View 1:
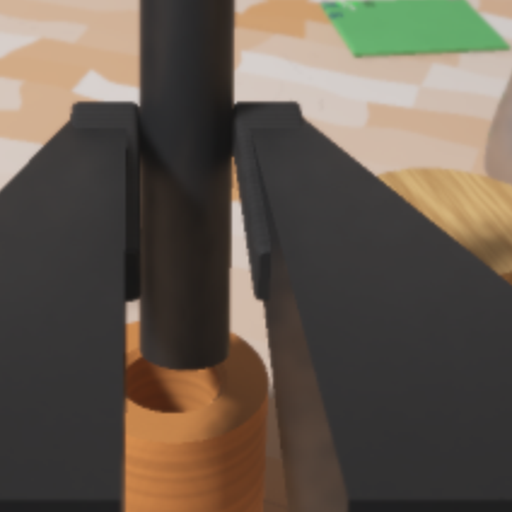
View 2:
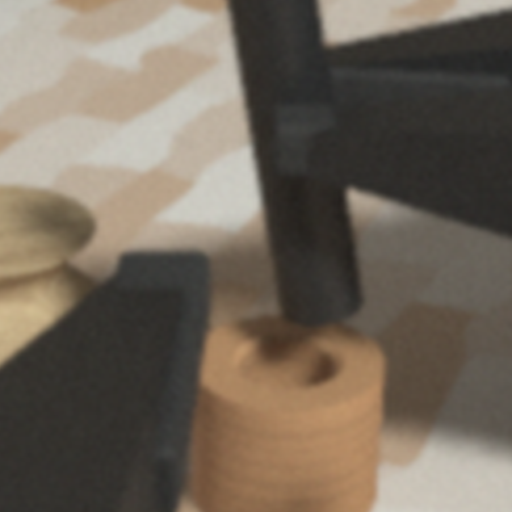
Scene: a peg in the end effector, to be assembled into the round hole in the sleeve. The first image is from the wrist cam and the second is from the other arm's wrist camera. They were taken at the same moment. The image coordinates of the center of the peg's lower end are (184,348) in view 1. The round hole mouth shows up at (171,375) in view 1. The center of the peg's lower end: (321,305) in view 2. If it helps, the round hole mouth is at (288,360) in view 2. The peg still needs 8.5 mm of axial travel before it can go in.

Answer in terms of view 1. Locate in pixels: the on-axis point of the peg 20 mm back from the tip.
(185,217)

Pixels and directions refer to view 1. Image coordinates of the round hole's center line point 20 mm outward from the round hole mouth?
(172,261)

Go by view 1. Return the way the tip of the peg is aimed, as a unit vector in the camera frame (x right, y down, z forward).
[0.00, 0.98, 0.20]

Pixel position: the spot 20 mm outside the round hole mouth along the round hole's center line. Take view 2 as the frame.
(291,242)

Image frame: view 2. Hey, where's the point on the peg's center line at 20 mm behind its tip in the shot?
(302,186)

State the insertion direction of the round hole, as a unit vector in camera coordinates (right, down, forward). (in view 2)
[-0.04, 0.93, 0.37]

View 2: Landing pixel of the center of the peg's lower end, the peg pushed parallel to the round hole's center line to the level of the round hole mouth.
(319,354)

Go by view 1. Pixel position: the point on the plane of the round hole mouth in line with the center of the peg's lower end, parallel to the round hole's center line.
(183,397)

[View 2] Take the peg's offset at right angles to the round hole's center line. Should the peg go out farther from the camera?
No

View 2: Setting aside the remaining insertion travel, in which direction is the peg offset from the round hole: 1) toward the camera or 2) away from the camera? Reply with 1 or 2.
2

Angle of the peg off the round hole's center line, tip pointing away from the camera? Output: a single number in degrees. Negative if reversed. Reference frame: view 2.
+0.5

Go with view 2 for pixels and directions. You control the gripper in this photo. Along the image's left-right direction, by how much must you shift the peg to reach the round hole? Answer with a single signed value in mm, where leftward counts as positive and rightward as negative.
+4.8 mm

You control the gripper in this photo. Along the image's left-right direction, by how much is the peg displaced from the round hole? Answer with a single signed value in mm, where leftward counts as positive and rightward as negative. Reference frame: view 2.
-4.8 mm

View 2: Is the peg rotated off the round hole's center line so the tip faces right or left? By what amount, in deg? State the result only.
Right, 9.9°

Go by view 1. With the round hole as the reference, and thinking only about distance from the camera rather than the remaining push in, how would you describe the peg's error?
Closer to the camera than the target

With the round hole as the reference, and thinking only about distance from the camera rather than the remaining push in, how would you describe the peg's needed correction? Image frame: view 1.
Further from the camera
